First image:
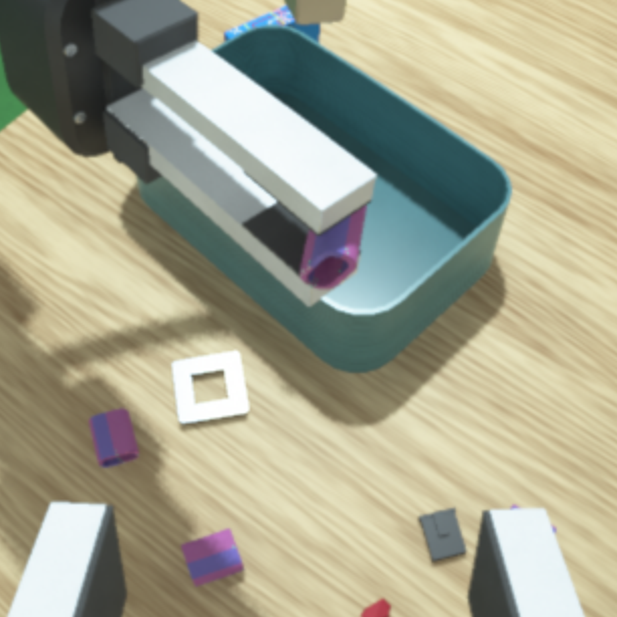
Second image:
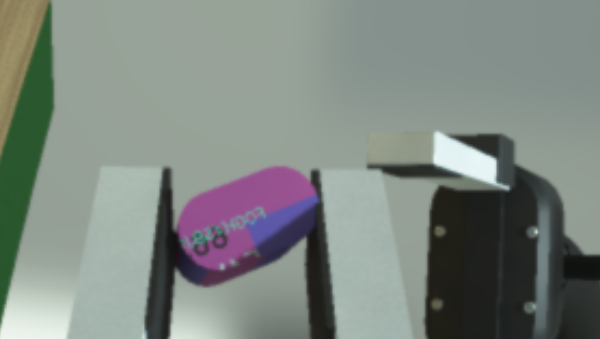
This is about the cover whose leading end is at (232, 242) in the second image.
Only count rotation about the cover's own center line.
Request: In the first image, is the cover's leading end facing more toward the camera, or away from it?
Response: Toward
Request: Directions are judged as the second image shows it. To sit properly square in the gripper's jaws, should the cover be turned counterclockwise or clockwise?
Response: Clockwise
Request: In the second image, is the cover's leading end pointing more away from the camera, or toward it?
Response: Away
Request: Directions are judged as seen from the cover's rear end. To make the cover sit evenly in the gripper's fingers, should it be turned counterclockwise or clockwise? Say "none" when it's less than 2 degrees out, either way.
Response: Clockwise
